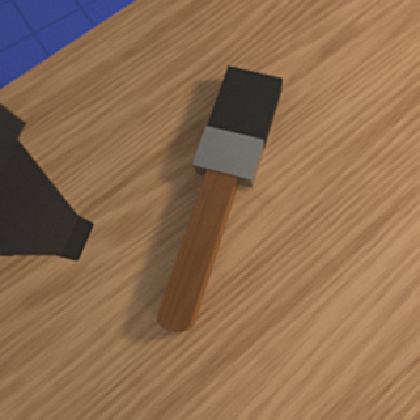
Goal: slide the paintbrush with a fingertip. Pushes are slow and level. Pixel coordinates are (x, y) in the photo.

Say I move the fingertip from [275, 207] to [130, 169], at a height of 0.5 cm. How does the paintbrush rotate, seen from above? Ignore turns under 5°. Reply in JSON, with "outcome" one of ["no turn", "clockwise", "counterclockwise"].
{"outcome": "clockwise"}
